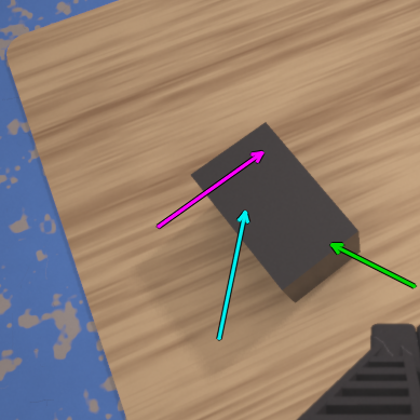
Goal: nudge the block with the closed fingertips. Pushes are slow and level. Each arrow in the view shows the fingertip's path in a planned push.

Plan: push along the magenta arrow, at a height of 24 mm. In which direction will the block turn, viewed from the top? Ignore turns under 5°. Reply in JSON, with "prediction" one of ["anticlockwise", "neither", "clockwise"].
{"prediction": "clockwise"}
